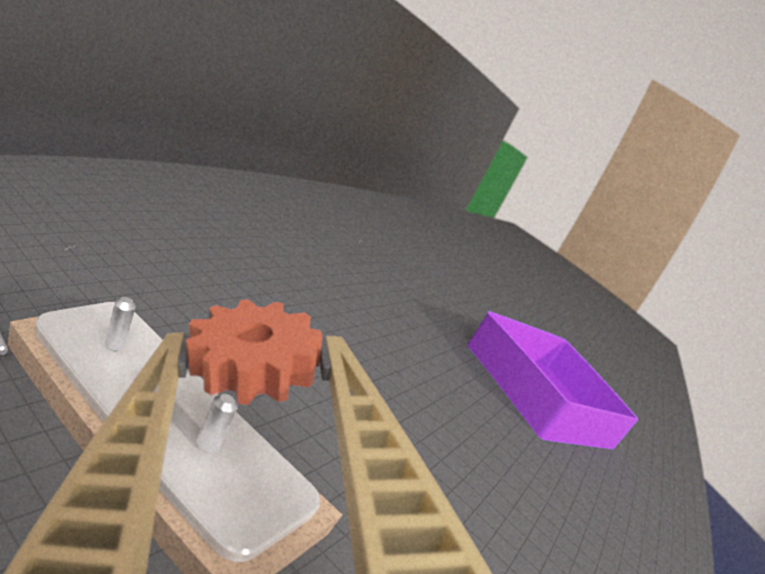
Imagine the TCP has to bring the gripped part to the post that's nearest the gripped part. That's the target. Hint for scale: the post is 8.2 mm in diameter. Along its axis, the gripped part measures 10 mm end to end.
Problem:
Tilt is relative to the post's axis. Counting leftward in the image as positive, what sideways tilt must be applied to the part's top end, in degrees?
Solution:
-18.7°
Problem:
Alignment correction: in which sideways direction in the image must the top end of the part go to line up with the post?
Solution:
Right
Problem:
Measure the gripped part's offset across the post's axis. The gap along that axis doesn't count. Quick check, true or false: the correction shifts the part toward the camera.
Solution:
False
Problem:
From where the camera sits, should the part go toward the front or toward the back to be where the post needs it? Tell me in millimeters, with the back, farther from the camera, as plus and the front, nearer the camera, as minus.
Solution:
+14.6 mm
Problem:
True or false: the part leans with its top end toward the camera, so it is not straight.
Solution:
True
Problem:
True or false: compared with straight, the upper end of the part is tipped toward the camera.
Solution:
True
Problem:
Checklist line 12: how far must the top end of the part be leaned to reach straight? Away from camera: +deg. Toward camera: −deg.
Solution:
6.1°
